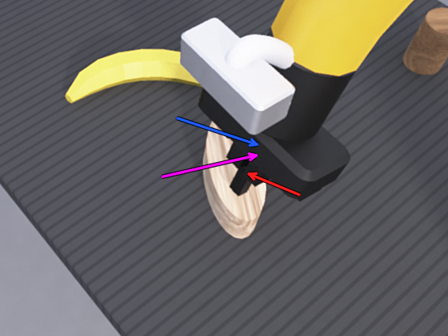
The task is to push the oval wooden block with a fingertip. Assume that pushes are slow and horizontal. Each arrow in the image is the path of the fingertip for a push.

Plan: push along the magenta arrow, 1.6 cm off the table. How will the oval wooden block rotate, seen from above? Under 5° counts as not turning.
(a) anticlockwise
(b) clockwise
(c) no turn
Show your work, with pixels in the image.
The push goes from (162, 176) to (256, 155).
In the image, it goes mostly right.
The center of mass is at (232, 173).
The push's line passes above the center of mass.
Pushing right, above the center of mass, turns it clockwise.
Answer: b
